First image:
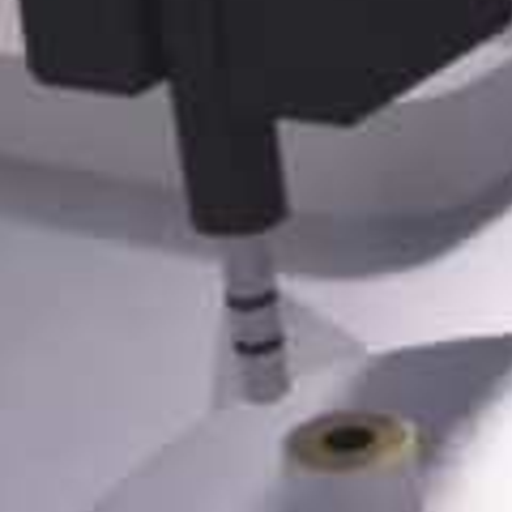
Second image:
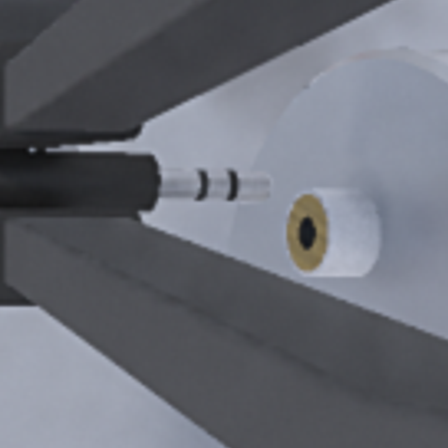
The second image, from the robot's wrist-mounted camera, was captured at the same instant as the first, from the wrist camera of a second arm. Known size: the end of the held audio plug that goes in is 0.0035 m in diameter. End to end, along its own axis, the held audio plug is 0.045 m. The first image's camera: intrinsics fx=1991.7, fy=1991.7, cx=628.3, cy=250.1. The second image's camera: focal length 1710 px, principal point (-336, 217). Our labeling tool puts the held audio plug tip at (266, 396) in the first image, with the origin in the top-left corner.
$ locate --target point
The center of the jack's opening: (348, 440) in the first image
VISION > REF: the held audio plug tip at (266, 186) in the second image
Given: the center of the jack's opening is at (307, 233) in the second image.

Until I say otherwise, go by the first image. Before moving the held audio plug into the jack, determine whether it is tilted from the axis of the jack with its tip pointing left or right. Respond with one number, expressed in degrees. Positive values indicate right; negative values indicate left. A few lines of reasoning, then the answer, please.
Tip at (266, 396)
20 mm back along its center line: (227, 136)
If it were straight, that would be at (236, 134)
The difference has a component of 8.6 px left
At about 15.08 px/mm, that's 8.6 / 15.08 = 0.6 mm
Its rear end leans asin(0.6 / 20) = 2° that way, so its tip points right
Answer: 2

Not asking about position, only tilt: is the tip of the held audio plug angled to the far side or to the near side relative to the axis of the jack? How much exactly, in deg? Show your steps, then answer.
Tip at (266, 396)
20 mm back along its center line: (227, 136)
If it were straight, that would be at (236, 134)
The difference has a component of 0.7 px to the near side
At about 5.07 px/mm, that's 0.7 / 5.07 = 0.1 mm
Its rear end leans asin(0.1 / 20) = 0° that way
Answer: 0 deg
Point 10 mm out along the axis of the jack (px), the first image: (336, 315)
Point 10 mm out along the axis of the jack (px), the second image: (223, 232)
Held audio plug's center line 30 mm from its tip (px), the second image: (9, 178)
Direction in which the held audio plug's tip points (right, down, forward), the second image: [0.99, 0.03, 0.14]
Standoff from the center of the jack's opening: 3.7 mm
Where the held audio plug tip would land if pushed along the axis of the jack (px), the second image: (297, 187)
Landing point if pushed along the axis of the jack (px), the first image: (272, 441)
